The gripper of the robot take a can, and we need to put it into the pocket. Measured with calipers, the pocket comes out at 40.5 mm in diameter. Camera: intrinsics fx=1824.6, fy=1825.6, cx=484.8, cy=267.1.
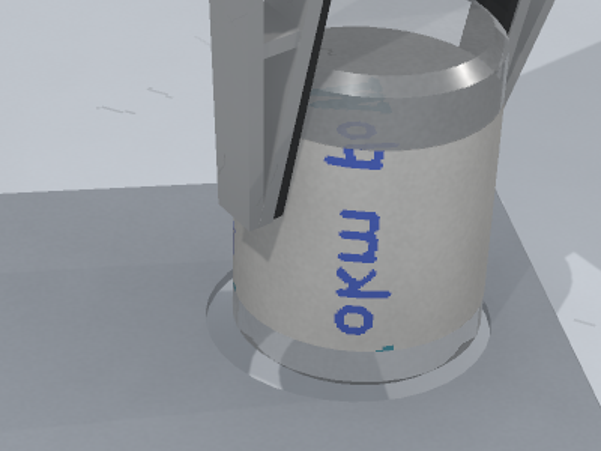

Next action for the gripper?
It's lined up and straight, so push it straight in.
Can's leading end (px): (356, 319)
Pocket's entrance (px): (349, 315)
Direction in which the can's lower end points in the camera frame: [-0.09, 0.84, 0.54]
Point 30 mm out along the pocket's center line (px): (359, 130)
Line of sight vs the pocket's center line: 55.5 deg
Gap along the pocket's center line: 0.0 cm
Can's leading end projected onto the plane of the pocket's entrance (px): (356, 320)
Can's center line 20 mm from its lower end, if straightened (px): (364, 198)
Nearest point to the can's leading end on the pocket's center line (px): (349, 314)
